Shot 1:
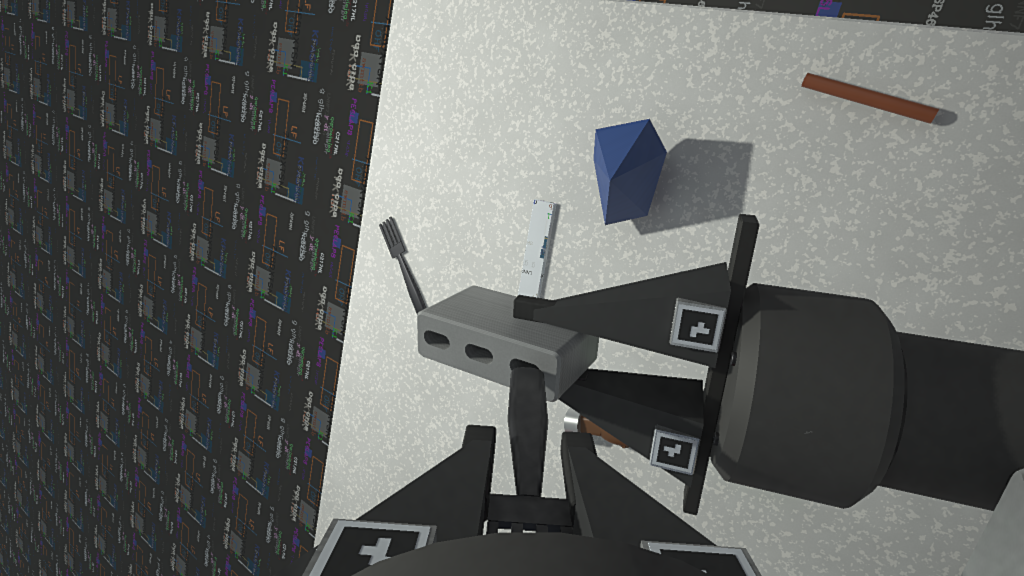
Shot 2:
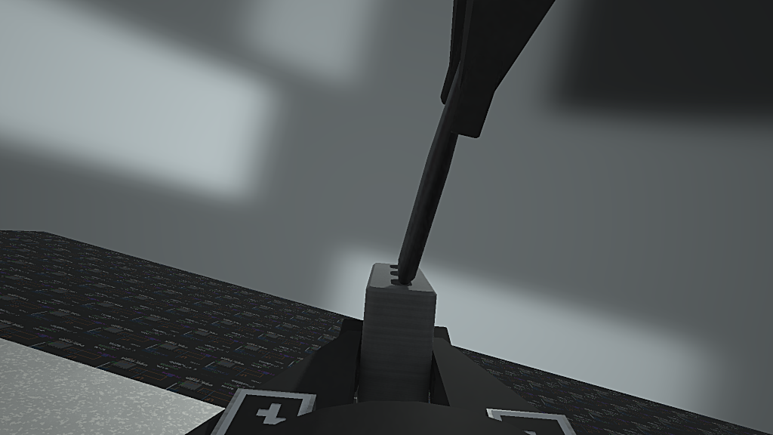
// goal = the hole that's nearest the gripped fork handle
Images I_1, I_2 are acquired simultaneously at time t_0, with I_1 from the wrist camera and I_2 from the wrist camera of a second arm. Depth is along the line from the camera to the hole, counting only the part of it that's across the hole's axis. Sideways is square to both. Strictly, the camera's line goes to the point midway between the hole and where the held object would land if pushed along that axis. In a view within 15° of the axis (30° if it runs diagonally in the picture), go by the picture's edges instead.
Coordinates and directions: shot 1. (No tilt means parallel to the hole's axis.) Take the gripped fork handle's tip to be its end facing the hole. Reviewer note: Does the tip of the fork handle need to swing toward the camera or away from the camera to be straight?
The tip needs to swing 25.6° toward the camera.
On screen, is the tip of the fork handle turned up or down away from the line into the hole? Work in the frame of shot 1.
up
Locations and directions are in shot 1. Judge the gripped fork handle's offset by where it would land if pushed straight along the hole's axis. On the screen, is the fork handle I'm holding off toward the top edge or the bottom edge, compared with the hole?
bottom
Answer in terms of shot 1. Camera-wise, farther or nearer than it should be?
Nearer
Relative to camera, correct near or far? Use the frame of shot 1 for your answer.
Far
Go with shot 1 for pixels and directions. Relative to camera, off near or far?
Near
